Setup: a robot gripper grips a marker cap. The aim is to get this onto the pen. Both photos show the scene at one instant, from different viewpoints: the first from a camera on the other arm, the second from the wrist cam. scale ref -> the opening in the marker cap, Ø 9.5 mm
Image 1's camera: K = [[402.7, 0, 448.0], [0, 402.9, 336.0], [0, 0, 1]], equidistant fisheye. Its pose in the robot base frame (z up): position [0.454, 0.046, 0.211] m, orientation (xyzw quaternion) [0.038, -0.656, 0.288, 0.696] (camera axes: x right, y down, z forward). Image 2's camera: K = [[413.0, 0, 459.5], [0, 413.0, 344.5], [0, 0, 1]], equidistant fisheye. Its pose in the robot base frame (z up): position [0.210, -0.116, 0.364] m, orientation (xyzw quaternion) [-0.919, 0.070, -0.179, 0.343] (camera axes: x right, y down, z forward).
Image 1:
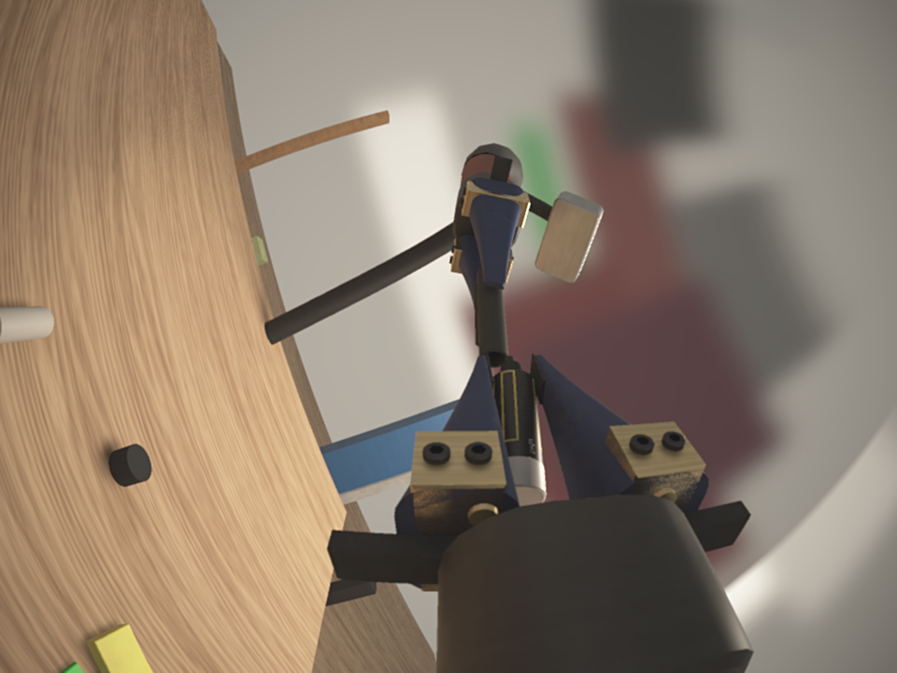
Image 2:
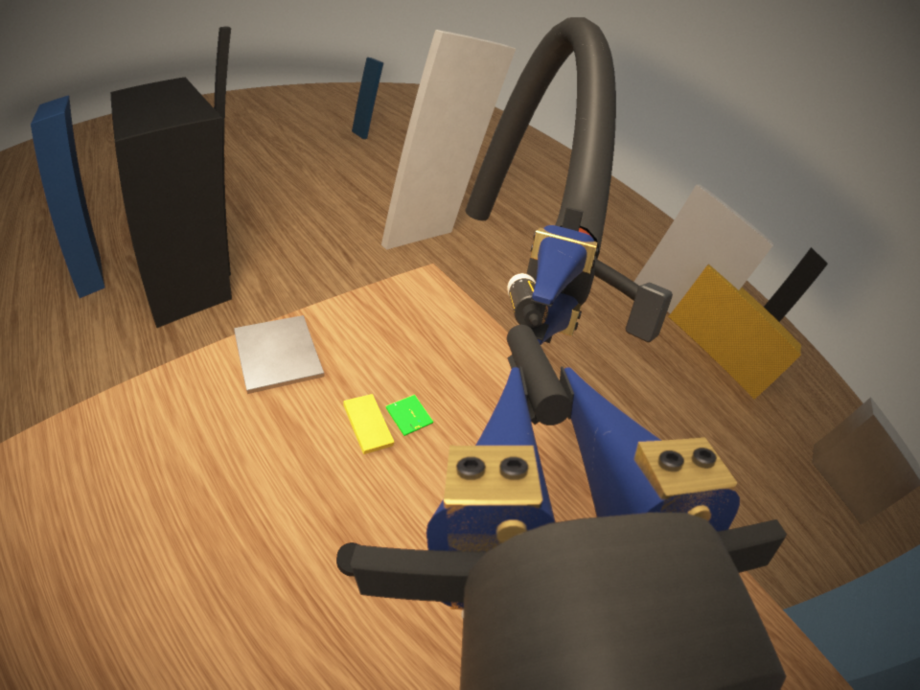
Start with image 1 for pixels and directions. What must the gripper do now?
Swing the marker cap's back end 6.8 deg away from the viewer, pivoting on its leading end. Shift the marker cap 6.7 mm to the right and 5.5 mm toward the viewer. Then guide it straight on.
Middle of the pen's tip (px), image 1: (510, 358)
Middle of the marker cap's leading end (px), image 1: (493, 359)
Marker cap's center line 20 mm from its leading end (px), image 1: (491, 324)
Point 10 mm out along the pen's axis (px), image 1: (509, 341)
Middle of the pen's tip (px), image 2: (535, 322)
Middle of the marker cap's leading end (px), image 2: (520, 337)
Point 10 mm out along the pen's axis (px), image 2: (538, 330)
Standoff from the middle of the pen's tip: 5.6 mm
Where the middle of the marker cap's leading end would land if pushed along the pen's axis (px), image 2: (519, 332)
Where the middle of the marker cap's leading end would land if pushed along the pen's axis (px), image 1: (494, 368)
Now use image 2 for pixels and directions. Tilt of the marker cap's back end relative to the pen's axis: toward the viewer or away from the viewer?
Away
